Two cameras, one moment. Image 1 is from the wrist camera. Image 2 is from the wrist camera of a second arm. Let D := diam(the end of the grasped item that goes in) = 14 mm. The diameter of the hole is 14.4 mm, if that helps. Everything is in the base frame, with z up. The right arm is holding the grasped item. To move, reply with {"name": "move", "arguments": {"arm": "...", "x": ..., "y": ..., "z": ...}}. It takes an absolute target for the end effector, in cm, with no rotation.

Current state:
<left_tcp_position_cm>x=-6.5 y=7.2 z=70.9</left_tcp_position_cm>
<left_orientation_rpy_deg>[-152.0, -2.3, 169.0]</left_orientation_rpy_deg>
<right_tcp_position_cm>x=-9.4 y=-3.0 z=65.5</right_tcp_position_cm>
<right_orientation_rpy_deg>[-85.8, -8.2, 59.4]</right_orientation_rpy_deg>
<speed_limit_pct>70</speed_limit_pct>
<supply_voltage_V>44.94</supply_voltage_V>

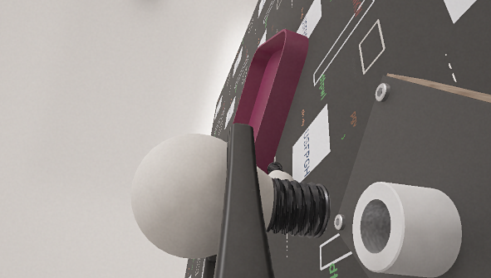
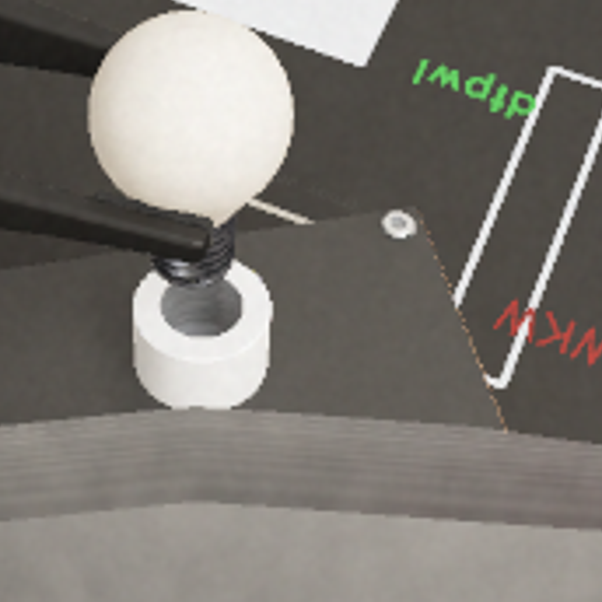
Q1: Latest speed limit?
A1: 70%
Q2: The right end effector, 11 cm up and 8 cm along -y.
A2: {"name": "move", "arguments": {"arm": "right", "x": -9.4, "y": -11.0, "z": 76.5}}
